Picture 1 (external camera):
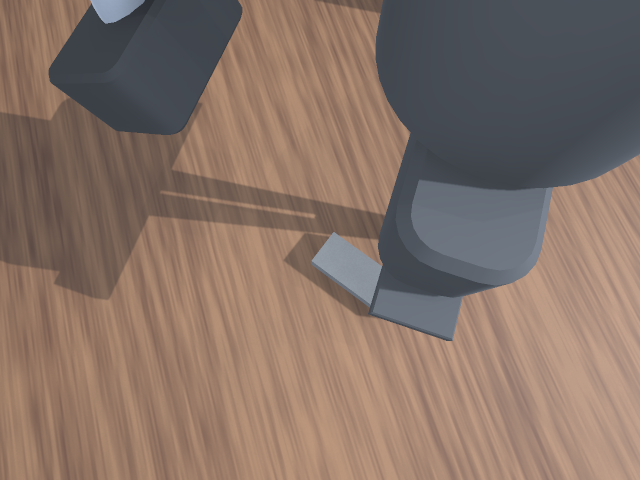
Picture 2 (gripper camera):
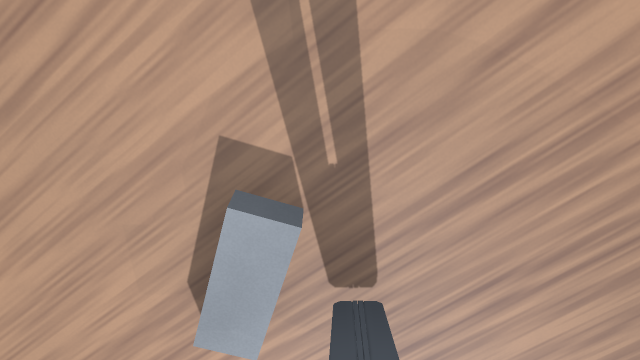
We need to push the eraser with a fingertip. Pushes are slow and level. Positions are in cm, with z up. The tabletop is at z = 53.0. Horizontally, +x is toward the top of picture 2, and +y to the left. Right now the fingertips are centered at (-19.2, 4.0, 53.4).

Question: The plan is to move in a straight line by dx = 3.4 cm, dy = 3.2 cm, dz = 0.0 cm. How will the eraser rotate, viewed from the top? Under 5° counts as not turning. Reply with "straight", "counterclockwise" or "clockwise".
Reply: counterclockwise
